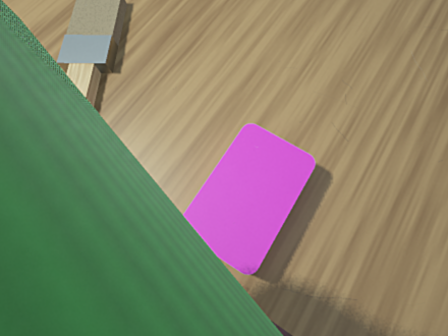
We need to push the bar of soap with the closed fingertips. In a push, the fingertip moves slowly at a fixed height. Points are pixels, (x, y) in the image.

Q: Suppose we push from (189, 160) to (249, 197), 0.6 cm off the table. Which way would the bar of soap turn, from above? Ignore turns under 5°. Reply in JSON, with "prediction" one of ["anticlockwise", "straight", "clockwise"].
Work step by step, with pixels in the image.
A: In the image, it goes mostly right.
The center of mass is at (249, 196).
The push's line passes through the center of mass.
Pushing right, through the center of mass, slides it with almost no turn.
Answer: {"prediction": "straight"}
